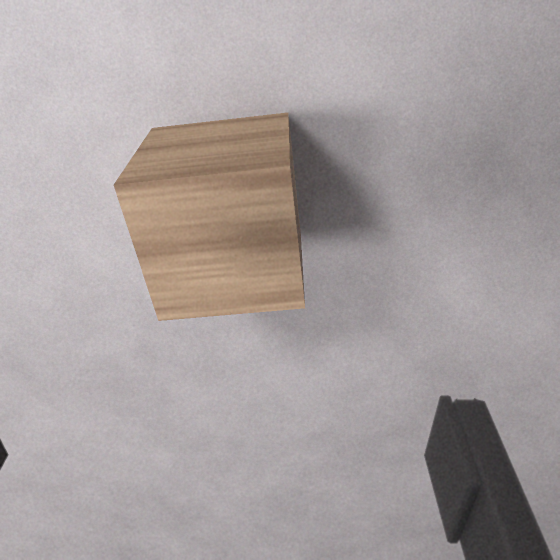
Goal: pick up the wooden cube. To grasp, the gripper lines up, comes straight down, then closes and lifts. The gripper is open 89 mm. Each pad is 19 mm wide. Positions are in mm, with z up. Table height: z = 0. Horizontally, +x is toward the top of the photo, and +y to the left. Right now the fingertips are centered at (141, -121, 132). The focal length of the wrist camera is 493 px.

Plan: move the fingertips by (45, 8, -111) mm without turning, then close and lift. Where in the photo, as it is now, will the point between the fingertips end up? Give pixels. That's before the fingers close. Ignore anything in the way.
(215, 69)

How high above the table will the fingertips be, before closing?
21 mm

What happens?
The fingers miss it, and close on air.

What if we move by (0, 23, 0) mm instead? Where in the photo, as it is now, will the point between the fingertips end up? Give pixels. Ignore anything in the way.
(100, 425)

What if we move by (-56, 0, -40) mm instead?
(239, 437)

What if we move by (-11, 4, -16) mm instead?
(208, 402)

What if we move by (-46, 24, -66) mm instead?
(177, 359)

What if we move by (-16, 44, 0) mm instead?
(20, 472)

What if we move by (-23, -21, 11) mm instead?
(313, 538)

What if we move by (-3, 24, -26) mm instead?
(129, 349)
